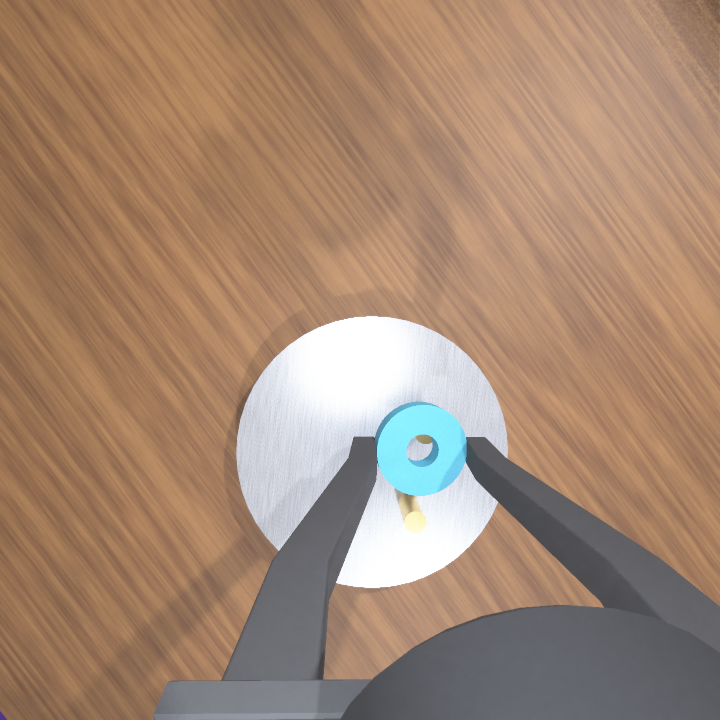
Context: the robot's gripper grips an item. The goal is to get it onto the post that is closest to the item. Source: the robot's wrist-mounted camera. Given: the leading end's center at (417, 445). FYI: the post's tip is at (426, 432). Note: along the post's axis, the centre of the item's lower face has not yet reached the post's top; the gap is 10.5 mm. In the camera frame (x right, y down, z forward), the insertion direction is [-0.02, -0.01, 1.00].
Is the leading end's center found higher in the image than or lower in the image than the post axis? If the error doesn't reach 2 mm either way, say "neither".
lower

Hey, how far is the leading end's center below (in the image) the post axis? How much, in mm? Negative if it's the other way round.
3.5

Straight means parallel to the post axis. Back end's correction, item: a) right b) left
b

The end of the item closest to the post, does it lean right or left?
It leans left.

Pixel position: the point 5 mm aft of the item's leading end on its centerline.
(420, 448)

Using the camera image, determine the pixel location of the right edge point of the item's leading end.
(459, 443)

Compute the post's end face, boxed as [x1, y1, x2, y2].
[414, 421, 437, 444]

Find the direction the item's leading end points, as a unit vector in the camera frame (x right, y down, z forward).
[-0.12, -0.06, 0.99]

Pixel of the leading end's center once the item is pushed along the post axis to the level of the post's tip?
(413, 440)

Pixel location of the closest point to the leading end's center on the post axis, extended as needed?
(430, 437)
